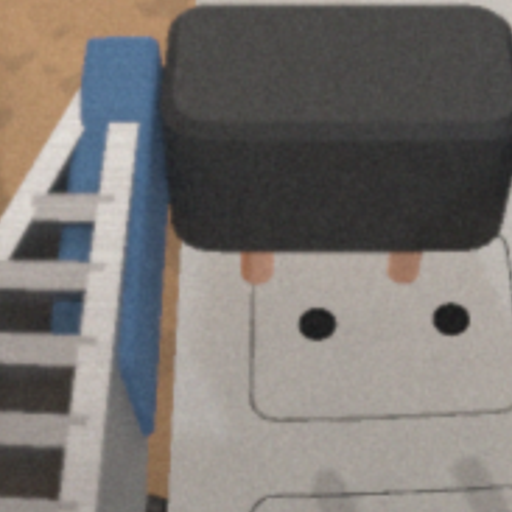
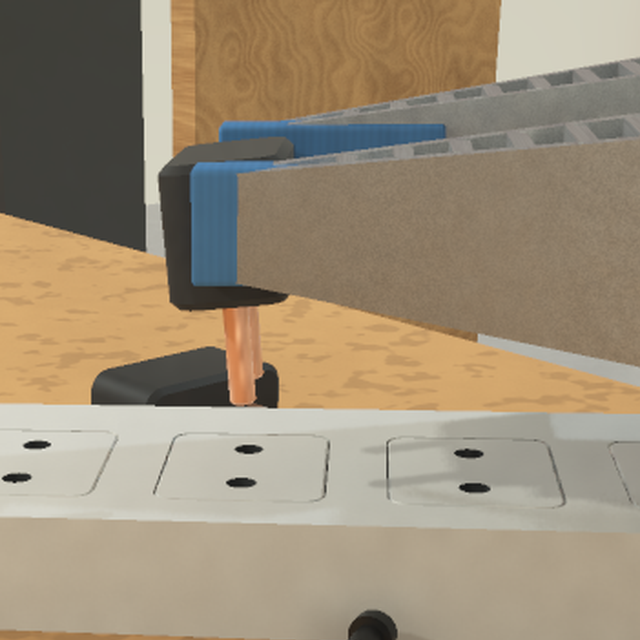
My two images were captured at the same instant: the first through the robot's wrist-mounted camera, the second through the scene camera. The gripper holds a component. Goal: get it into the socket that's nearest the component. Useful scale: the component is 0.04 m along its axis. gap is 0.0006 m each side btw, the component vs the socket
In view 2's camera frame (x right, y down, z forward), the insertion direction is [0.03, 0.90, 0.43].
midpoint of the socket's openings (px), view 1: (384, 322)
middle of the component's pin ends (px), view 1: (330, 273)
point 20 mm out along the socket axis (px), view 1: (388, 253)
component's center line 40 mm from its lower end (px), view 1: (344, 63)
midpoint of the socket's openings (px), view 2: (245, 465)
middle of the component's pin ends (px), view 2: (247, 389)
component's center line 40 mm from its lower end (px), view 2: (228, 153)
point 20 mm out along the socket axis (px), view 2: (245, 359)
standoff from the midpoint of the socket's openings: 17 mm
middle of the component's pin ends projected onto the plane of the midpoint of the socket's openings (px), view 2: (246, 479)
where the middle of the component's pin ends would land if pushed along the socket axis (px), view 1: (331, 329)
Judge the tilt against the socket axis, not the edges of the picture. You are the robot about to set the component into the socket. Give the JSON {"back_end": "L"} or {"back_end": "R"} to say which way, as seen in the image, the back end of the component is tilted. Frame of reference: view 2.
{"back_end": "L"}
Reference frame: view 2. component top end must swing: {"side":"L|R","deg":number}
{"side":"R","deg":5.0}
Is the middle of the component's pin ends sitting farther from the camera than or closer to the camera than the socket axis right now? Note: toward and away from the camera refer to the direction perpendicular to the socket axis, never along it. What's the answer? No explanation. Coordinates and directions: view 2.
closer
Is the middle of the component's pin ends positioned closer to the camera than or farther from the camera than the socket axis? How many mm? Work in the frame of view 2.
closer, 8 mm
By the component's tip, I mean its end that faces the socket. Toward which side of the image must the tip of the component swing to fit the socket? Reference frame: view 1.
Right
